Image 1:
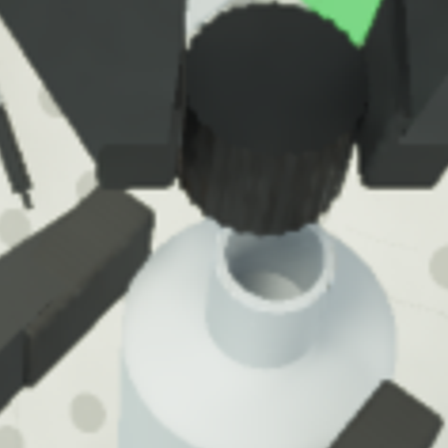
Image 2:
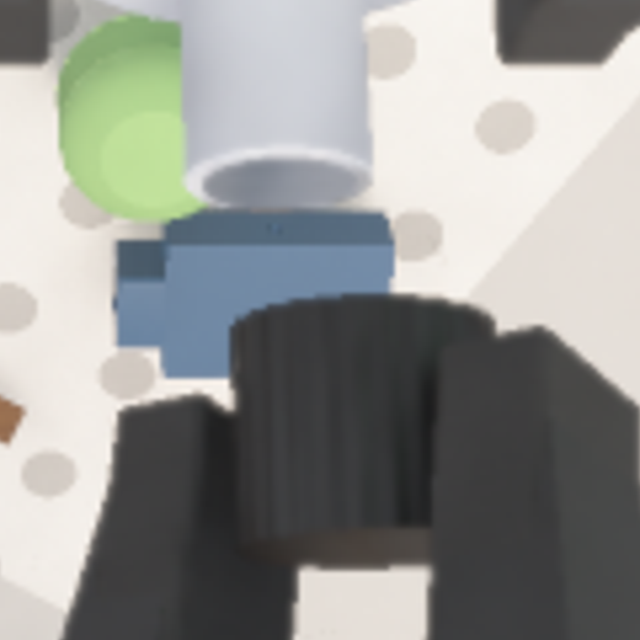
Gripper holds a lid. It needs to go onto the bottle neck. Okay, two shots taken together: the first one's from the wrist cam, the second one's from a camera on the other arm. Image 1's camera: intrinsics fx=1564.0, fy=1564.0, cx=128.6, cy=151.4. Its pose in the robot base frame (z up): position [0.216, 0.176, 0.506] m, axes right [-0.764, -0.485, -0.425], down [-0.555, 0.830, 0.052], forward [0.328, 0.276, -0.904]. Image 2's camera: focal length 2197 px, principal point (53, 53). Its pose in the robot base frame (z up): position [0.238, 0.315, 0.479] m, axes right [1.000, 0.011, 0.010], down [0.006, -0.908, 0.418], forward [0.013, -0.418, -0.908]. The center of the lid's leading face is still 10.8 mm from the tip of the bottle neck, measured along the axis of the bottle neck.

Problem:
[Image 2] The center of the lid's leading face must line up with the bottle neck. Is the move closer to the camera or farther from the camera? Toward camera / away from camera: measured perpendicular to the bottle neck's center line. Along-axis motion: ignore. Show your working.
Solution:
Image 2: leading end at (361, 327), bottle neck at (279, 183)
Image 1: leading end at (259, 160), bottle neck at (274, 255)
Let g be the gap along the axis, d the offset away from image 2's camera, and s the offset to the right in image 2
s ≈ 6.0 mm
In image 2 it looks 11.7 mm out along the axis: 0.94 g + 0.33 d - 0.01 s = 11.7
In image 1 it looks 10.9 mm out along the axis: 0.48 g + 0.83 d + 0.29 s = 10.9
Solving: g = 10.8 mm, d = 4.8 mm
Answer: closer
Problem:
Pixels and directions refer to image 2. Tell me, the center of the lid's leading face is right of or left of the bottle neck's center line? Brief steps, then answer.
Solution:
Leading end at (361, 327), bottle neck at (279, 183)
Gap along the axis ≈ 10.8 mm
Pushed straight on, it lands at (354, 200)
Its miss has a component of 74.3 px right
Scale that way ≈ 12.41 px/mm
Offset = 74.3 / 12.41 = 6.0 mm
Answer: right
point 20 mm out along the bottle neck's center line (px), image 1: (291, 173)
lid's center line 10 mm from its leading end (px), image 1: (268, 114)
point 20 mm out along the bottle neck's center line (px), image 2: (289, 430)
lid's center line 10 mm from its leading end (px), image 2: (367, 452)
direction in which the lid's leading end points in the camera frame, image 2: [0.00, -0.93, 0.37]
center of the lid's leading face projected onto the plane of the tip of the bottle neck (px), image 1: (252, 204)
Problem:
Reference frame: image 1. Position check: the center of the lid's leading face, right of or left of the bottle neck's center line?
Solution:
left
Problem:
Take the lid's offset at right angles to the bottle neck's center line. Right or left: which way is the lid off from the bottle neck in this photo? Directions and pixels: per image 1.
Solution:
It's off to the left.
